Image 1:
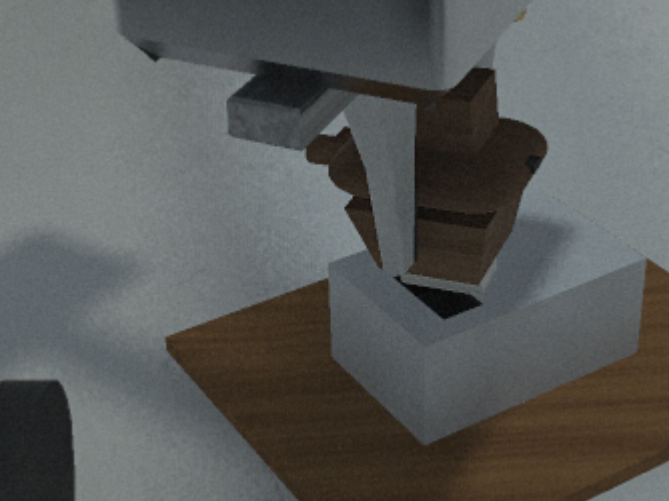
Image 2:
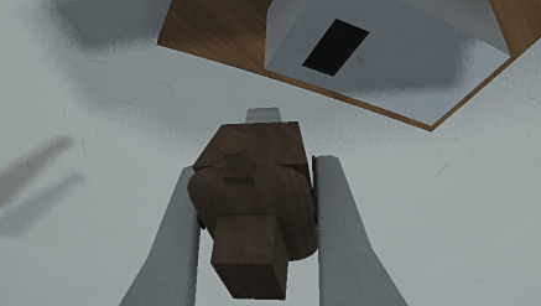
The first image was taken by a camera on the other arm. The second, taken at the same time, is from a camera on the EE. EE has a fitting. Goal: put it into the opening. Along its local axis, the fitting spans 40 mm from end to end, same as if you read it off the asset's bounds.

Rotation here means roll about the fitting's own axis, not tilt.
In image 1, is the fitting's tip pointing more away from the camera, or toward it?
away

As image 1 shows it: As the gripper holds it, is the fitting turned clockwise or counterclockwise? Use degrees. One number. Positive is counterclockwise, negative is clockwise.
0
